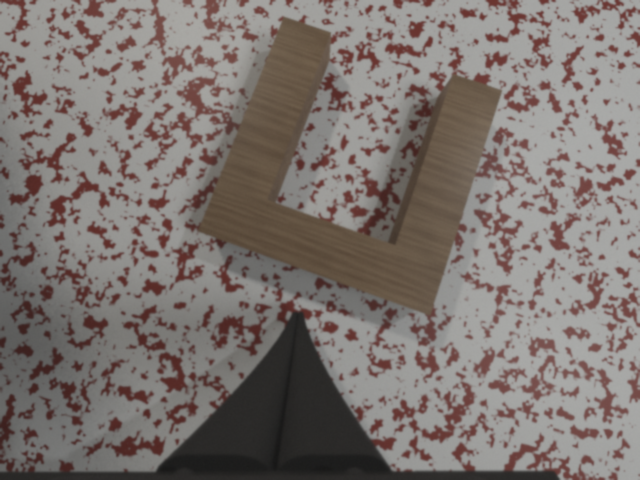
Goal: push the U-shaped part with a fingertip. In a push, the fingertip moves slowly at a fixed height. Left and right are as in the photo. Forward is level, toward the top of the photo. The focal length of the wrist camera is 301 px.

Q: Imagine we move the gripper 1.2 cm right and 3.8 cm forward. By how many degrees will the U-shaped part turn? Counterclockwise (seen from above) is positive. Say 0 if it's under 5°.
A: 0

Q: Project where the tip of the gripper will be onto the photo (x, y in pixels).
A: (323, 240)

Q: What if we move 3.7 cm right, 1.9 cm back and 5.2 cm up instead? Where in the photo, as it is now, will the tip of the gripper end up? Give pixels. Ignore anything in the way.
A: (410, 411)

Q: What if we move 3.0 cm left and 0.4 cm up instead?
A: (232, 320)
